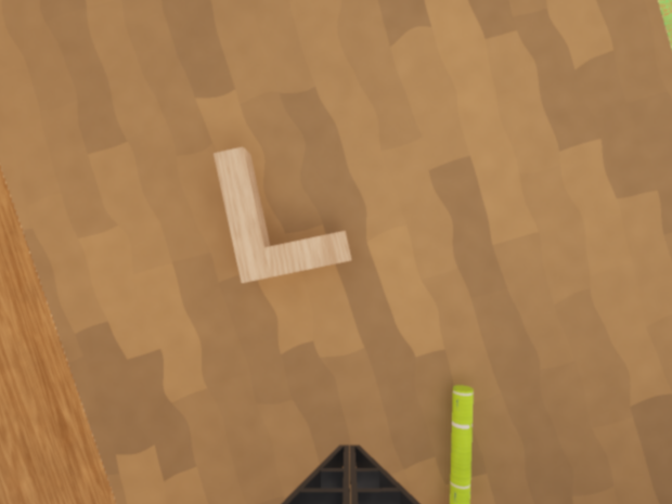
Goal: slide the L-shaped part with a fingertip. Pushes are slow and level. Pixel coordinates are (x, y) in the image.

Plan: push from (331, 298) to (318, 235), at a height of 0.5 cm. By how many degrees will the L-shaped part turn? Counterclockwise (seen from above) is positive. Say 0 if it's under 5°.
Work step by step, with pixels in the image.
In the image, it goes mostly up.
The center of mass is at (270, 231).
The push's line passes right of the center of mass.
Pushing up, right of the center of mass, turns it counterclockwise.
Answer: 20
